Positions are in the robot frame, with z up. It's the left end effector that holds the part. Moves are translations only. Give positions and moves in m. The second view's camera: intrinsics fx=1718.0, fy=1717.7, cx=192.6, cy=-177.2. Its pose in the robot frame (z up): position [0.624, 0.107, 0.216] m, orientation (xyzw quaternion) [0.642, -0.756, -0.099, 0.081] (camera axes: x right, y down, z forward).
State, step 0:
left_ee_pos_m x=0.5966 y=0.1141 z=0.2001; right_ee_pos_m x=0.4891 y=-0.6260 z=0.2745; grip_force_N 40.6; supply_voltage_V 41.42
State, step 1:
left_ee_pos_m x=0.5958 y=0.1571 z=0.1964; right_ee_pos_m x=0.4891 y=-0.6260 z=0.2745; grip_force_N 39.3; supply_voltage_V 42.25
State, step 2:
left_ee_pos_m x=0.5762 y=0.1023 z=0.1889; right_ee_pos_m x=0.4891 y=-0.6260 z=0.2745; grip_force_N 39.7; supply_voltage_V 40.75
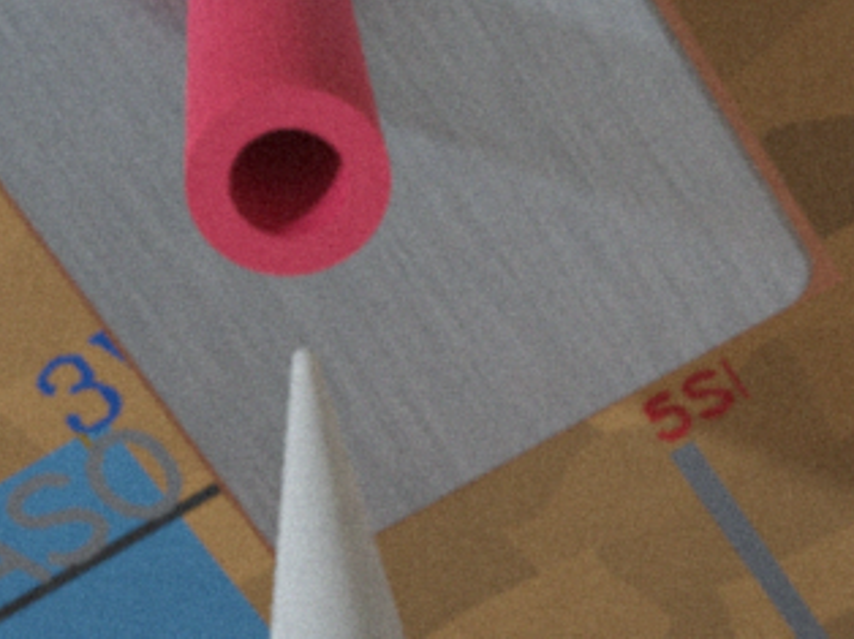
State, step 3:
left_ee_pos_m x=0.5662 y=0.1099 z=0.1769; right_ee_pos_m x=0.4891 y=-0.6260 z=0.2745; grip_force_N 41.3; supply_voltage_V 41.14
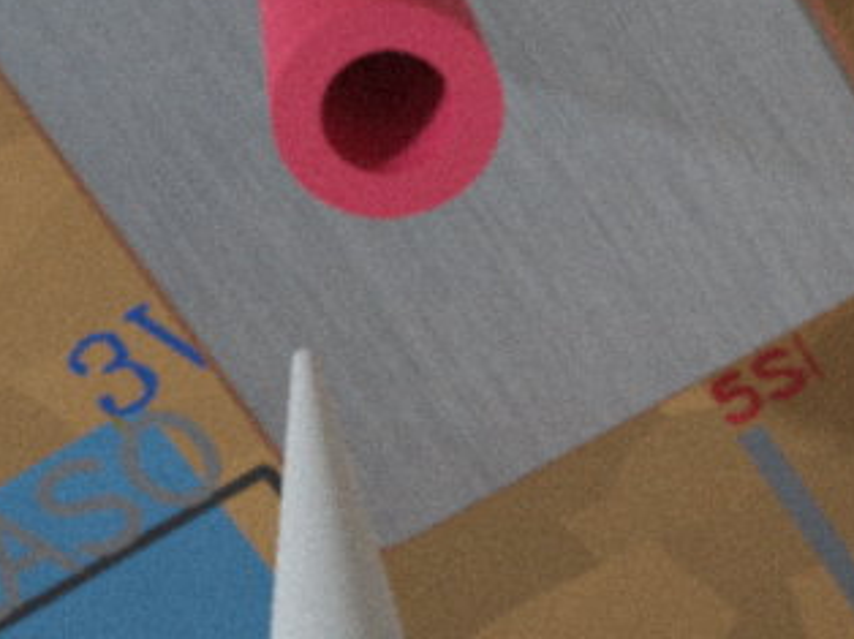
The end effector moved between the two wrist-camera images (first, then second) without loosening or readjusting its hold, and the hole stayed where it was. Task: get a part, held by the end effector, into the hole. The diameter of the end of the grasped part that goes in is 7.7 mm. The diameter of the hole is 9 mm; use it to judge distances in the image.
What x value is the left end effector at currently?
0.5662
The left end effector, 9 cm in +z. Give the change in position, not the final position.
x=0.0000 y=0.0000 z=0.0900
